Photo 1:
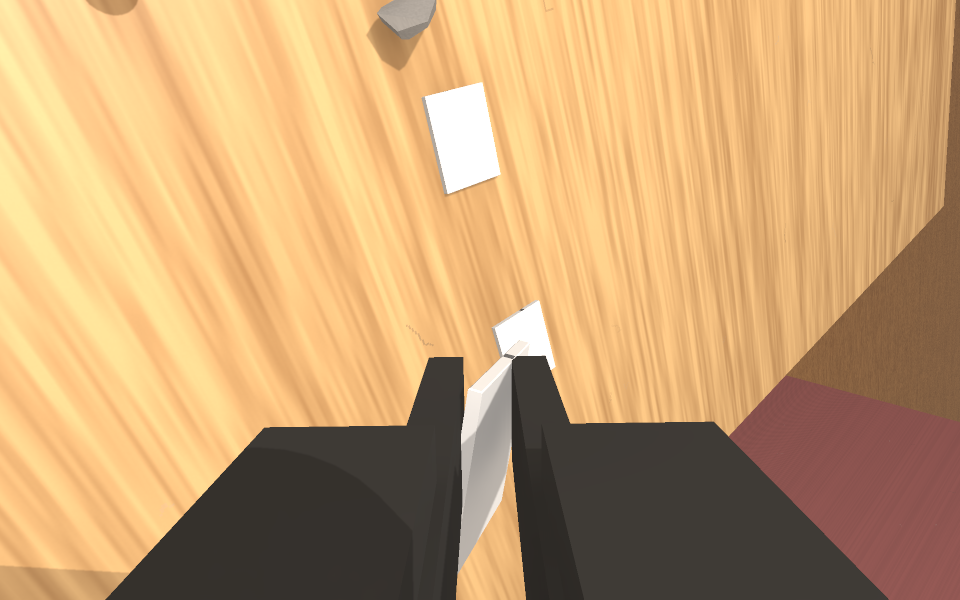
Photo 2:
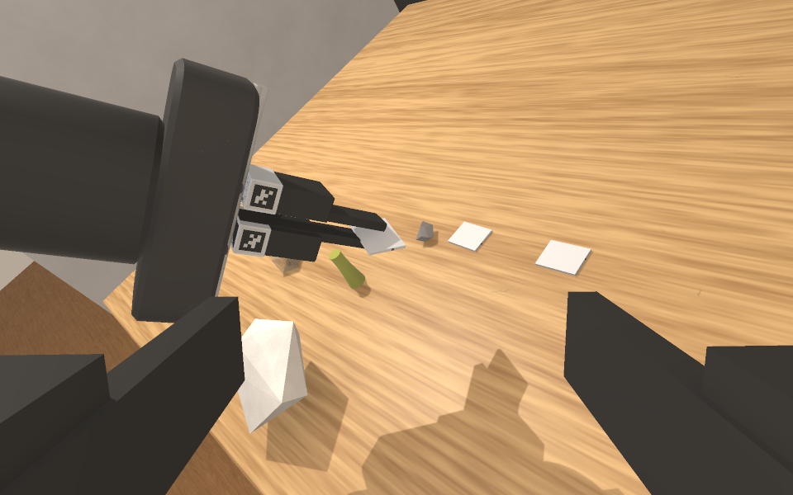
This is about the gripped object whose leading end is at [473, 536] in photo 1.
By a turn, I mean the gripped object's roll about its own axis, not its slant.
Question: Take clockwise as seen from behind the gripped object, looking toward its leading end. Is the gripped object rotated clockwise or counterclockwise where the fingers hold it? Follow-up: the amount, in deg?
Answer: clockwise, 20.1°

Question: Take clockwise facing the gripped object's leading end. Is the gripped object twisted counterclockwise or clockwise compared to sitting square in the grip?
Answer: counterclockwise

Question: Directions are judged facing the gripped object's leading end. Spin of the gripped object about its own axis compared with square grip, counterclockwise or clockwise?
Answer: counterclockwise

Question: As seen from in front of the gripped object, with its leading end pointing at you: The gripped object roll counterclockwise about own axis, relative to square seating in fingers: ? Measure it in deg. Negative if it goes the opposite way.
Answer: 20.1
